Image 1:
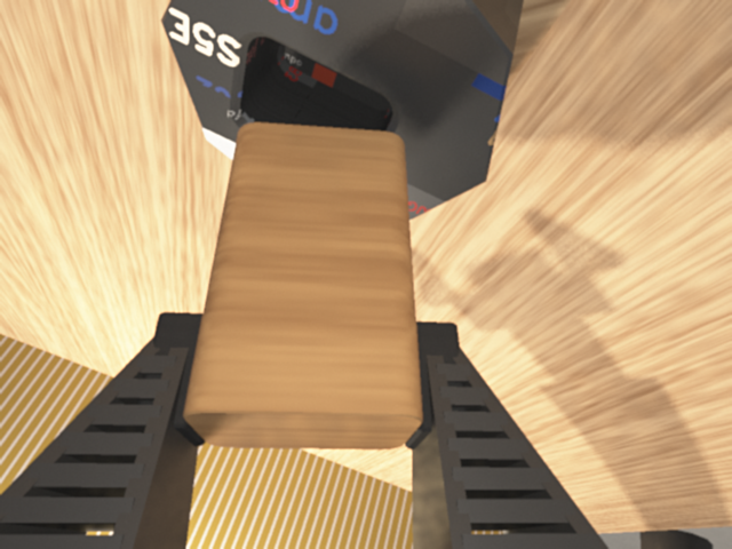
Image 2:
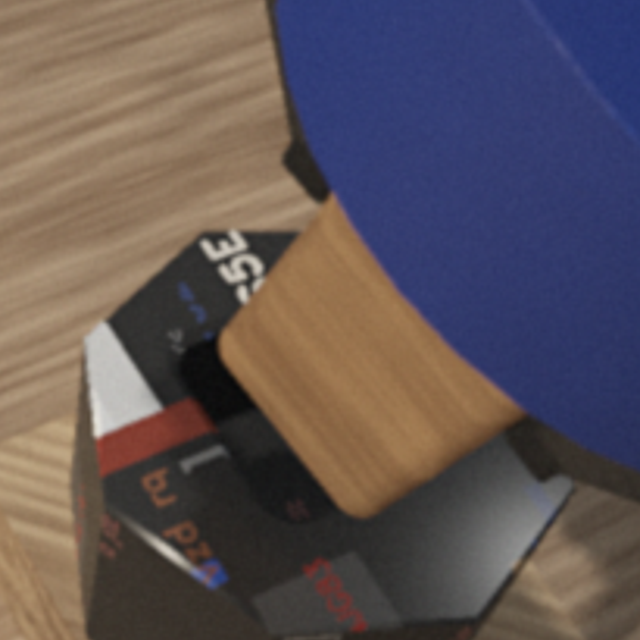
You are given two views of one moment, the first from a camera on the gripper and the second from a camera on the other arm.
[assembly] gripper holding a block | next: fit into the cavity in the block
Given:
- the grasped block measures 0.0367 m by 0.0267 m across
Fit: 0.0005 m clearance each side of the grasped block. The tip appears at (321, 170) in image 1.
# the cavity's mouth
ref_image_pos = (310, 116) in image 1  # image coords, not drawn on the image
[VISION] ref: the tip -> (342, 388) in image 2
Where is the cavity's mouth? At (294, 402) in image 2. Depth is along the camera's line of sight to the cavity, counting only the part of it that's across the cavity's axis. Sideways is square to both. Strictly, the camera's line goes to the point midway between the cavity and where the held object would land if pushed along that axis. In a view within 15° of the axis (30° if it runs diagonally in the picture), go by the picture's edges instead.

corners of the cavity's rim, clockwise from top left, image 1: (246, 32), (397, 108), (360, 183), (234, 123)
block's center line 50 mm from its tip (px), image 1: (309, 375)
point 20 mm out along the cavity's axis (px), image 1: (280, 168)
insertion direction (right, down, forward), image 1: [0.28, -0.78, 0.56]
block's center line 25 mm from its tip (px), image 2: (407, 329)
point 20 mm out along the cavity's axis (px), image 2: (317, 329)
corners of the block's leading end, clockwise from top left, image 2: (206, 341), (326, 255), (470, 435), (357, 530)
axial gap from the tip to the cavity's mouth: 15.2 mm
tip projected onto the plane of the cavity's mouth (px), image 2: (322, 442)
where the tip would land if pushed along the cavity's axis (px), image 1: (341, 131)
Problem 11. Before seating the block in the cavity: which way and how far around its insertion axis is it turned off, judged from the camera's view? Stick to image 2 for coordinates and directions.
counterclockwise 14°
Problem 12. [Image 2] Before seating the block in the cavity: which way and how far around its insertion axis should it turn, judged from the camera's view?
clockwise 14°
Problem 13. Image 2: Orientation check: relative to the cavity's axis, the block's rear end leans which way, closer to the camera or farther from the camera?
closer
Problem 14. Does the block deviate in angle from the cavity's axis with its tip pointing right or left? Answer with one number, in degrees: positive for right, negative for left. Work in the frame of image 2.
-13
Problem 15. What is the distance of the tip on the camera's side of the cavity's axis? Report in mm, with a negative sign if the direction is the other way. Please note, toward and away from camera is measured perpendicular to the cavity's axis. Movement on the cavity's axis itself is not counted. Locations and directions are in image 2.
5.6
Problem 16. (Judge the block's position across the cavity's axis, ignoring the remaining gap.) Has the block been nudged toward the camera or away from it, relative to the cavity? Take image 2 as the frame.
Toward it
